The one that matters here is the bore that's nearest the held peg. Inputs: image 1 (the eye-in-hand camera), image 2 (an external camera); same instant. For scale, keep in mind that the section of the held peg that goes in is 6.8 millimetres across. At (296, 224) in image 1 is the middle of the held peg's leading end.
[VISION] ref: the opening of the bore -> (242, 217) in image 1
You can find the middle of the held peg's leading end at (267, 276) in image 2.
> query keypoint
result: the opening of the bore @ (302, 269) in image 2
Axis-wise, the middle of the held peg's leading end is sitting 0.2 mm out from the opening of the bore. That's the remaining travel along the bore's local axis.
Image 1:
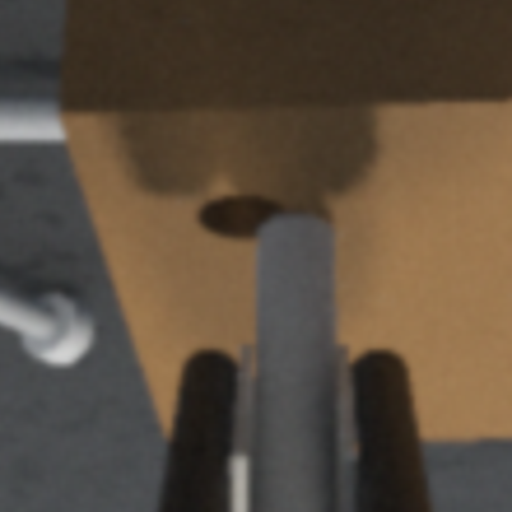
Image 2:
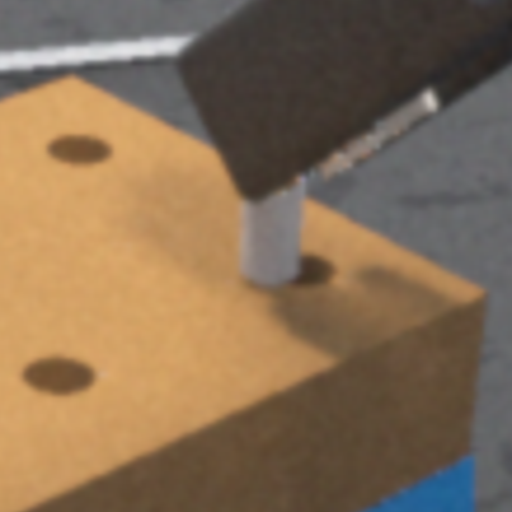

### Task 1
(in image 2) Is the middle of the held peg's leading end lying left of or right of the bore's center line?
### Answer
Left

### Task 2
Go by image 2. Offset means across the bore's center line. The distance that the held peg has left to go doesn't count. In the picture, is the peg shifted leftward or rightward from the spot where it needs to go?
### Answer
It's shifted leftward.

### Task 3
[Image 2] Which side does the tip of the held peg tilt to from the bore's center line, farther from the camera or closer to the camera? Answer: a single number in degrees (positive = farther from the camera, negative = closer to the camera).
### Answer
-0.1
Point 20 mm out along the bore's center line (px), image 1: (238, 434)
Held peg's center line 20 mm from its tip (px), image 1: (295, 440)
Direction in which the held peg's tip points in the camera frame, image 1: [0.01, -0.90, 0.44]
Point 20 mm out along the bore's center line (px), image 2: (315, 115)
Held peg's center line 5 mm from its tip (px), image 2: (270, 238)
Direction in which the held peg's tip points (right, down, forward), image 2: [-0.14, 0.85, 0.50]
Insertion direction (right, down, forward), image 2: [-0.13, 0.85, 0.51]
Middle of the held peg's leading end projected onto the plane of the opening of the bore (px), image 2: (267, 278)
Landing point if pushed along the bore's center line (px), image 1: (296, 222)

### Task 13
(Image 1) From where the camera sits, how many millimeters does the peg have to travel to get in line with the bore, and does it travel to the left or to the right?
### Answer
4.7 mm, to the left

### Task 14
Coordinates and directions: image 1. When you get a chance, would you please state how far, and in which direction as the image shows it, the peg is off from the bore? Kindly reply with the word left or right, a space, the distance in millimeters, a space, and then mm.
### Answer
right 4.7 mm
